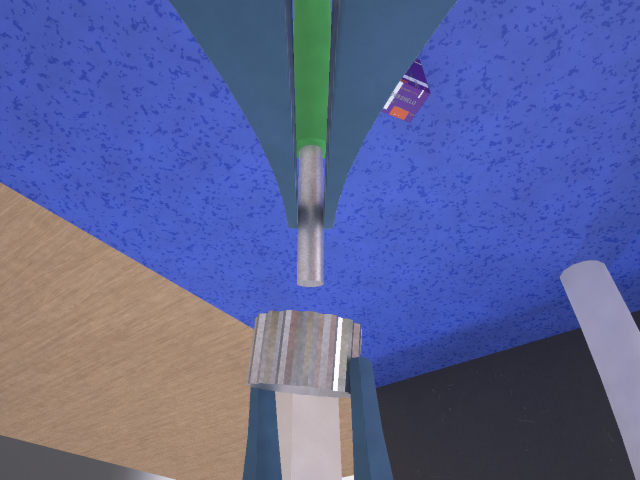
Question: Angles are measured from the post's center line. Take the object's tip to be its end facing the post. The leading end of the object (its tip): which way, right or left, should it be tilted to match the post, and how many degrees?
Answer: Left, 5°
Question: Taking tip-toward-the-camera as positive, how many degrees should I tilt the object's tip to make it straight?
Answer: 3 degrees
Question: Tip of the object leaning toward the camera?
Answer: No
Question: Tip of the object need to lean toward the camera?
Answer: Yes
